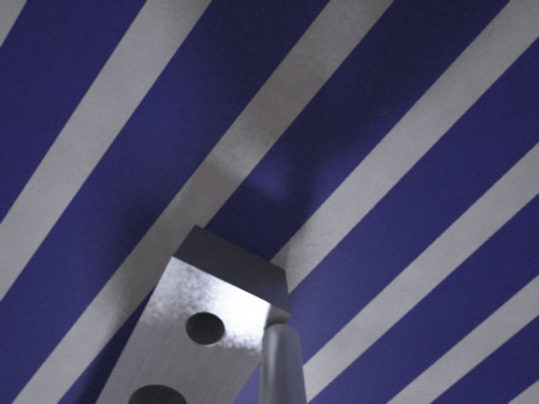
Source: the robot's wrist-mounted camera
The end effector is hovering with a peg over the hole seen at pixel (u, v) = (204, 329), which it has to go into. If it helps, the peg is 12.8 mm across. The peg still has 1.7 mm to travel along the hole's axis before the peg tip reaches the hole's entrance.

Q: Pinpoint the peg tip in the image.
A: (280, 339)

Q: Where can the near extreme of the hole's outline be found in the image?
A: (205, 313)

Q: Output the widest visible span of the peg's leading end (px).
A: 37 px

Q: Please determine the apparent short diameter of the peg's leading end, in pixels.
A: 31 px

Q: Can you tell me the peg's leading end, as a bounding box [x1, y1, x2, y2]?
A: [262, 323, 299, 355]

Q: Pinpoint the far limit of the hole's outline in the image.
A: (203, 345)

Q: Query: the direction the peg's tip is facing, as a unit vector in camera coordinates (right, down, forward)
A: [0.01, -0.26, 0.97]

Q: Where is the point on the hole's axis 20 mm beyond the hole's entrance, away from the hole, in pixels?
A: (190, 378)

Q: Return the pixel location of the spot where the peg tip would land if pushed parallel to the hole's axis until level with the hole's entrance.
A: (280, 336)

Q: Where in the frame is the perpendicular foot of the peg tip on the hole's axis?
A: (203, 333)

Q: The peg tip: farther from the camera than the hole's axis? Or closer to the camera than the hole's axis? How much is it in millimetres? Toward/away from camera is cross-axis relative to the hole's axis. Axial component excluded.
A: 0.0 mm

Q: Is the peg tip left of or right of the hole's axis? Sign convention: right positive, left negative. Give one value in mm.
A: 26.2
